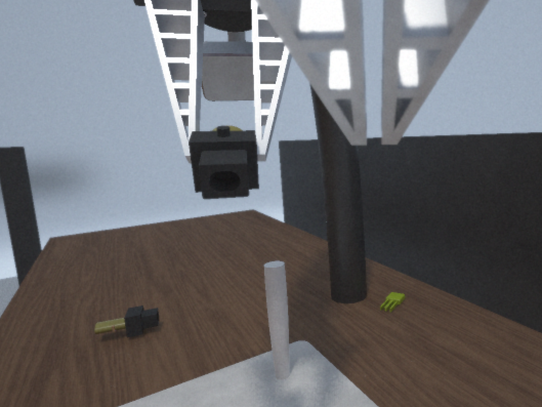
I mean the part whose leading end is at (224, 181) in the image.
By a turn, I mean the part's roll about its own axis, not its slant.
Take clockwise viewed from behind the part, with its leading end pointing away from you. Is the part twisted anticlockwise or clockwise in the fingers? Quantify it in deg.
Anticlockwise, 1.0°
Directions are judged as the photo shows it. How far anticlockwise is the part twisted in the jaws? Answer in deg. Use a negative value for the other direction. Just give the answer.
-1.0
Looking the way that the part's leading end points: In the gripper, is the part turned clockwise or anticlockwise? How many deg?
Anticlockwise, 1.0°
